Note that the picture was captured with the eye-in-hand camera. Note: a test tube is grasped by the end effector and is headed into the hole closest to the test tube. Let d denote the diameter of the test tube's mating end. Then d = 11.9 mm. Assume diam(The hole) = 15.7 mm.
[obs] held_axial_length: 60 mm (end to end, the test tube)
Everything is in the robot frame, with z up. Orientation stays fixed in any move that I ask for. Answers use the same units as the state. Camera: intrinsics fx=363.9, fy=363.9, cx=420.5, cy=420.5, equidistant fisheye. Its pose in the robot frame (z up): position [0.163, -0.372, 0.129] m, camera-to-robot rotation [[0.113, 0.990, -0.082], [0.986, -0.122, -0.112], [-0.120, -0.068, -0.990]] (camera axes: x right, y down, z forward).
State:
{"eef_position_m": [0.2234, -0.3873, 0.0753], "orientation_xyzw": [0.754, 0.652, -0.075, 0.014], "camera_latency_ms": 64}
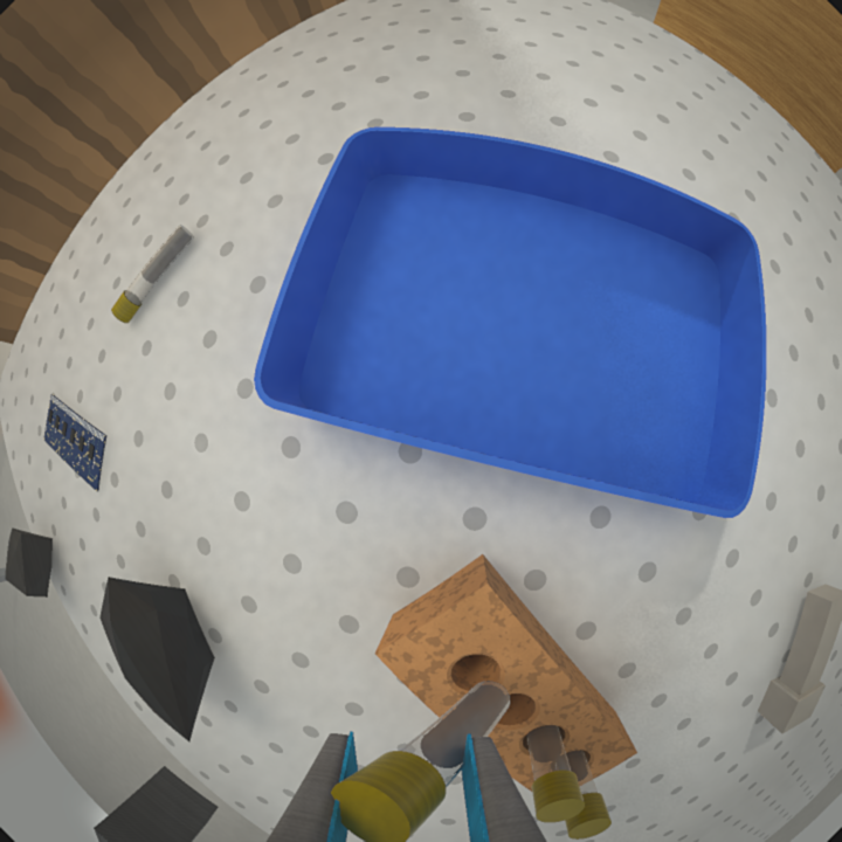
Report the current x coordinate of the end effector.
0.2234 m
